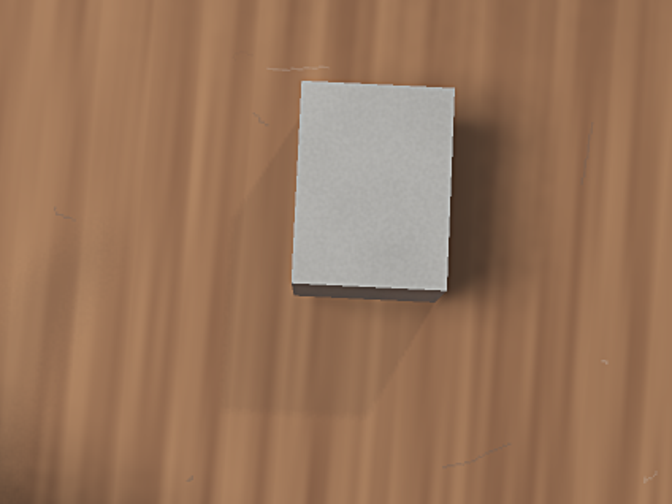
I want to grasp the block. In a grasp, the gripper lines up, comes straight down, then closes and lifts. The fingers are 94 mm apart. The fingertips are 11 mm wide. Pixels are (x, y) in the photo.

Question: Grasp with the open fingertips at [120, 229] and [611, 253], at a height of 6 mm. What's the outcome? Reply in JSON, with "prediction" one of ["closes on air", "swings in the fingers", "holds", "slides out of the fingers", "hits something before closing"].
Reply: {"prediction": "holds"}
